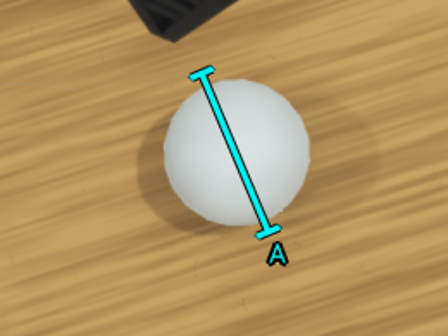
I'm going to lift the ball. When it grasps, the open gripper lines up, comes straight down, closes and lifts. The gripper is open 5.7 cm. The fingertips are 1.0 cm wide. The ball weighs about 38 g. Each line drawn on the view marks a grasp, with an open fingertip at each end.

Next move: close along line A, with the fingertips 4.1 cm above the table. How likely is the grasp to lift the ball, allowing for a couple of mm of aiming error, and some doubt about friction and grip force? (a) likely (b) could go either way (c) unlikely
c
